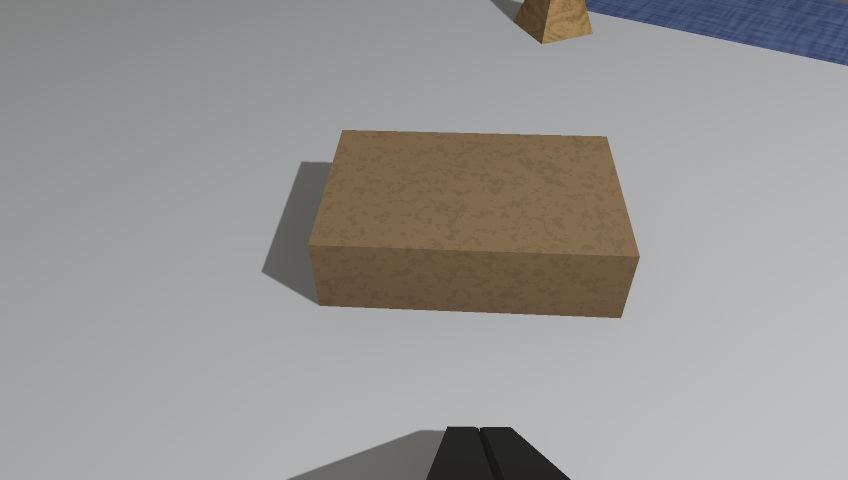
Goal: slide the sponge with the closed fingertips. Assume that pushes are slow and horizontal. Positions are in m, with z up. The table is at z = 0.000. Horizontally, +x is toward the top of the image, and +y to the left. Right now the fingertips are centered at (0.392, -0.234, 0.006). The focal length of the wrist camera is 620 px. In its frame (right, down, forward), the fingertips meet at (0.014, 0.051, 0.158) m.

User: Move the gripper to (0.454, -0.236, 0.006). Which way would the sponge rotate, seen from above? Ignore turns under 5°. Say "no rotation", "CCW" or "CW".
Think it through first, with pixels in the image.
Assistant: The push goes from (478, 440) to (472, 267).
In the image, it goes mostly up.
The center of mass is at (470, 216). Projected to the push's height, it's at (469, 232).
The push's line passes through the center of mass.
Pushing up, through the center of mass, slides it with almost no turn.
Answer: no rotation
